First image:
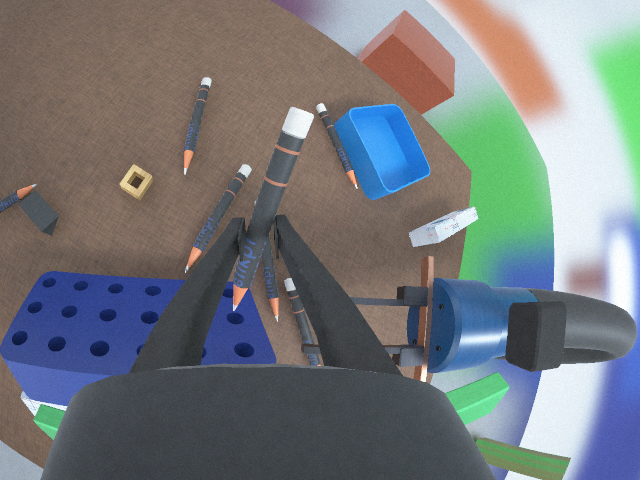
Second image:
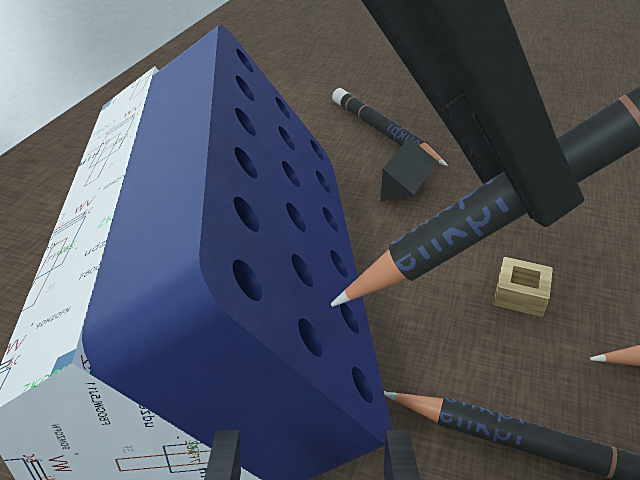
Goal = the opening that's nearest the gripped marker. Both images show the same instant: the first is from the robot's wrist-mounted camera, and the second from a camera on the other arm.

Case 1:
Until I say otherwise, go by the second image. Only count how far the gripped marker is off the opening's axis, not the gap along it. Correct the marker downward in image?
Yes

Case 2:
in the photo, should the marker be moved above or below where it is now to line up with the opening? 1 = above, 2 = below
2

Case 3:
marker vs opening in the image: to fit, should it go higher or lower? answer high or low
low

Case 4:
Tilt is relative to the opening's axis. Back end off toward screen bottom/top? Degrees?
Toward screen top, 2°

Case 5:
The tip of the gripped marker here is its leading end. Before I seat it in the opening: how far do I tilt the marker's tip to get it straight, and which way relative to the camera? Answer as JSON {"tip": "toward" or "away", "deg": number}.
{"tip": "toward", "deg": 8}

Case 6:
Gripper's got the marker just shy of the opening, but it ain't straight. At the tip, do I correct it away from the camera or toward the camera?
Toward
